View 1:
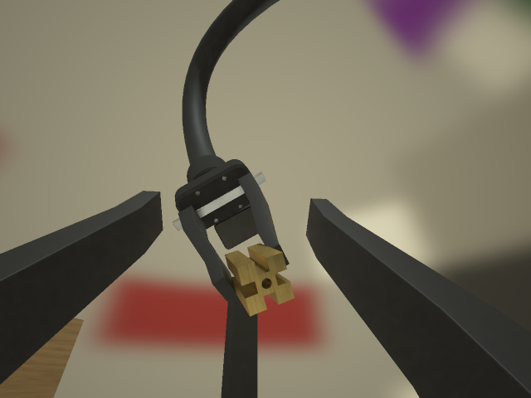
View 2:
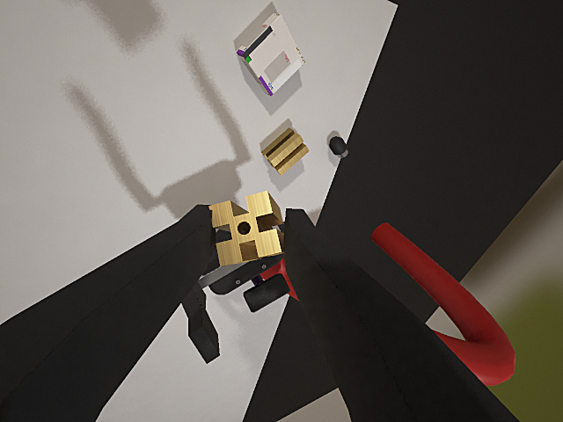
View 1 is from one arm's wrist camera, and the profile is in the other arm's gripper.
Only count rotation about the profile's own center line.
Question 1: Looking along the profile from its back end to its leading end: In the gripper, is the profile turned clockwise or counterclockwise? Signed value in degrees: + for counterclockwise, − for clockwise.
15.2

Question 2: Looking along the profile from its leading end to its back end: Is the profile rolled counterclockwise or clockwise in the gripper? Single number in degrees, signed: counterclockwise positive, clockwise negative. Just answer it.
-15.2

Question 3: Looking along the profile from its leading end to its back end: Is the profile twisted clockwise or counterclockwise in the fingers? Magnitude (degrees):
Clockwise, 15.2°

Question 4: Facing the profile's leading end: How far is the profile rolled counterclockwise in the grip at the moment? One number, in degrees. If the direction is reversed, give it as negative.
-15.2
